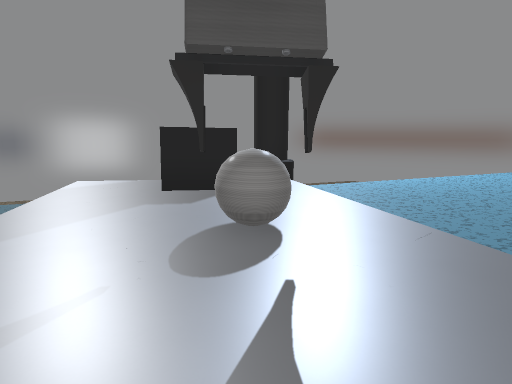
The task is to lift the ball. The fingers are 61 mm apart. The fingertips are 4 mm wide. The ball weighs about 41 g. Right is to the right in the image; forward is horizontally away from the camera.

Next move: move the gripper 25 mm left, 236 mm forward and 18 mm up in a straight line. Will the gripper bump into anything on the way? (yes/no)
yes
